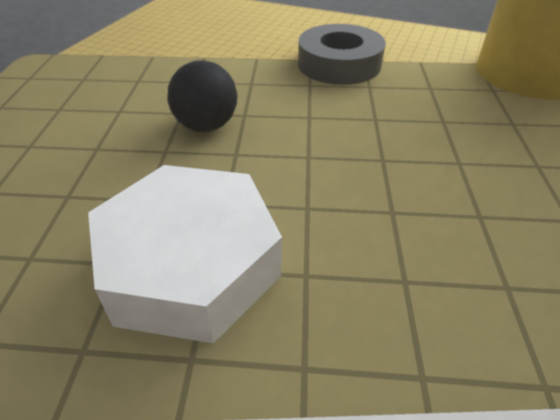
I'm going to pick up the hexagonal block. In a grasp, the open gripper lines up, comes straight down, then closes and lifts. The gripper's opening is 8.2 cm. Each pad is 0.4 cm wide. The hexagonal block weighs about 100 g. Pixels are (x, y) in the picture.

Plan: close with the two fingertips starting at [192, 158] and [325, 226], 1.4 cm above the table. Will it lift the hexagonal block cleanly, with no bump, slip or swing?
No
